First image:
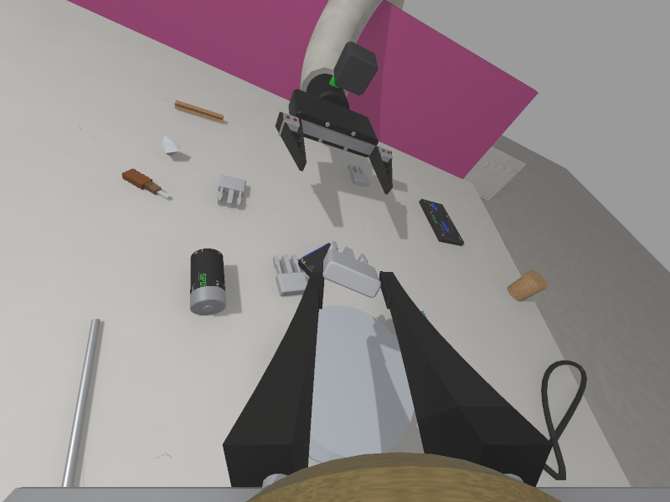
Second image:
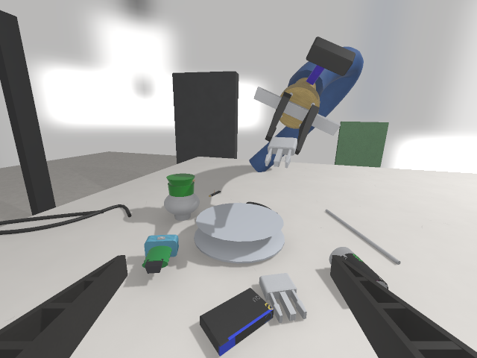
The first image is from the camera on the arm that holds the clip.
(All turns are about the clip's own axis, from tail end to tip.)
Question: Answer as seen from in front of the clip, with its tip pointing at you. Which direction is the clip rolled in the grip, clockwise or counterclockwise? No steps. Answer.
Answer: counterclockwise

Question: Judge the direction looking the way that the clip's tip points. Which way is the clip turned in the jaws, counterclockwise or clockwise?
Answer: clockwise

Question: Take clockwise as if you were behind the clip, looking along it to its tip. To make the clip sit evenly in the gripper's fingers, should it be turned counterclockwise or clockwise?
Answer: counterclockwise
